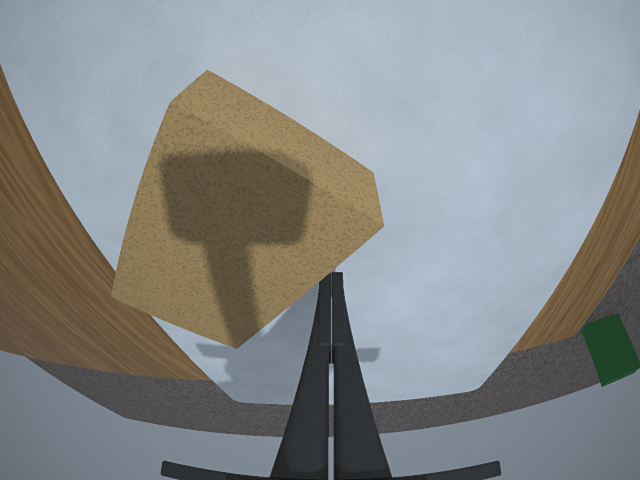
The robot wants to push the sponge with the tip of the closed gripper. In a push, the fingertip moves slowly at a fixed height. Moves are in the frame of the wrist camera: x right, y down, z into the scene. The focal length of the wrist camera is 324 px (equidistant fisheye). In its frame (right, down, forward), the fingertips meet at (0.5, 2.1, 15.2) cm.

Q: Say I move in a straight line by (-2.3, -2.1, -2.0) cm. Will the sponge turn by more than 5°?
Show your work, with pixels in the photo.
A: The push goes from (331, 284) to (277, 240).
In the photo, it goes mostly left.
The center of mass is at (219, 242). Projected to the push's height, it's at (222, 234).
The push's line passes above the center of mass.
Pushing left, above the center of mass, turns it counterclockwise.
Answer: Yes.

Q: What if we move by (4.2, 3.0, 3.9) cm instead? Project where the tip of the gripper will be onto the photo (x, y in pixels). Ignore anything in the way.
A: (397, 322)
